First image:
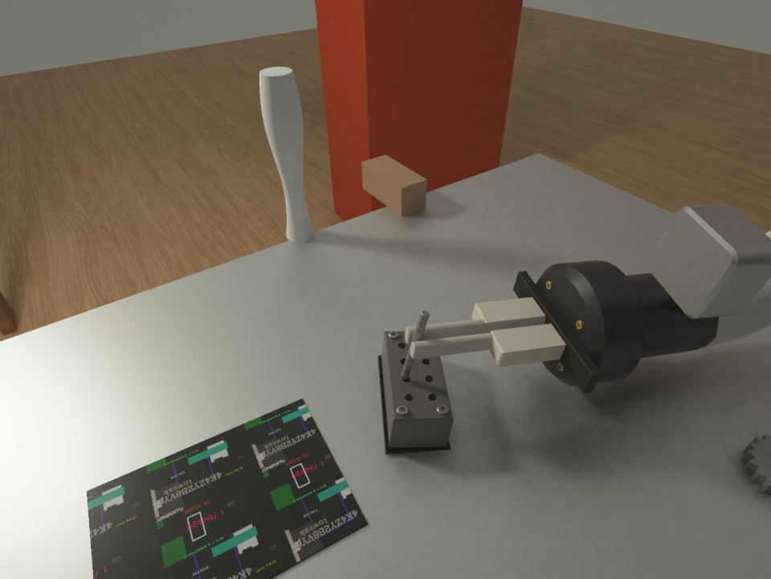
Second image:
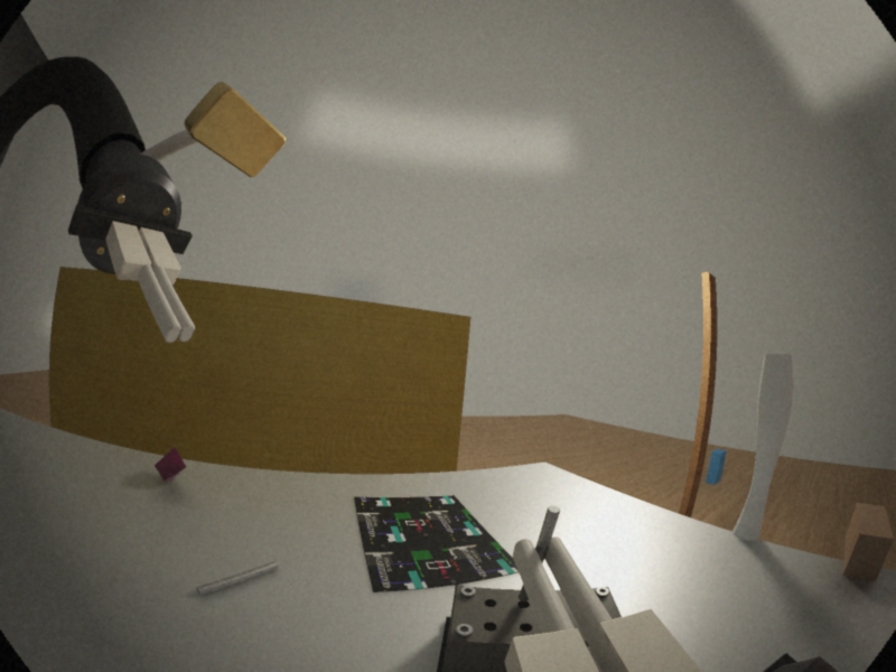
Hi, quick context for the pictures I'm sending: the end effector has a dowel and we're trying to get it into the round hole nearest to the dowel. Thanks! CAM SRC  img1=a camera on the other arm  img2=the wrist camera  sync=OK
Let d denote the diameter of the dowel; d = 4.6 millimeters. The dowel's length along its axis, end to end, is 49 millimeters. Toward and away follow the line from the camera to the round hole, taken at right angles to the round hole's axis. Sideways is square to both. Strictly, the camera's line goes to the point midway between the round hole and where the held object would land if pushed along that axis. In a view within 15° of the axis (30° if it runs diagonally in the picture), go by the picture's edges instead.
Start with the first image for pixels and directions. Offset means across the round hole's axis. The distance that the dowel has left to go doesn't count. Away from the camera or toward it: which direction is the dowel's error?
Toward the camera.

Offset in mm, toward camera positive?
0.7 mm

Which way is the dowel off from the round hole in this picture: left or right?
left

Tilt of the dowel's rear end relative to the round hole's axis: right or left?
right

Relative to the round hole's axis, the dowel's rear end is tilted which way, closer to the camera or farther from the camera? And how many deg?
farther, 3°

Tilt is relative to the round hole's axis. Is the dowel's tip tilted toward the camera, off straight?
Yes.
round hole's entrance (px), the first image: (406, 378)
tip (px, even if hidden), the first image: (404, 376)
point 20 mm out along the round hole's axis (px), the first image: (410, 355)
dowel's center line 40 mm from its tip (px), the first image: (421, 326)
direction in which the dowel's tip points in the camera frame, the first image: [-0.20, 0.78, 0.60]
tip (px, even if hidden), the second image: (523, 598)
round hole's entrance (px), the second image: (523, 604)
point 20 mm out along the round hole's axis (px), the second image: (533, 570)
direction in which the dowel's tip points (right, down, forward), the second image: [-0.09, 0.98, 0.15]
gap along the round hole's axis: 2.4 mm
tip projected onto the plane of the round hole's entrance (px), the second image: (522, 601)
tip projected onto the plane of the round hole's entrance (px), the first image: (404, 379)

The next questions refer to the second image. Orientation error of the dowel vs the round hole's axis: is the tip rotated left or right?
left

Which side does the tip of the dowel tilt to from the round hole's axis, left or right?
left

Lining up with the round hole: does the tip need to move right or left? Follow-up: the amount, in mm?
right, 0.8 mm

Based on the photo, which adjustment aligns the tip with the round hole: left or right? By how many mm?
right, 0.8 mm
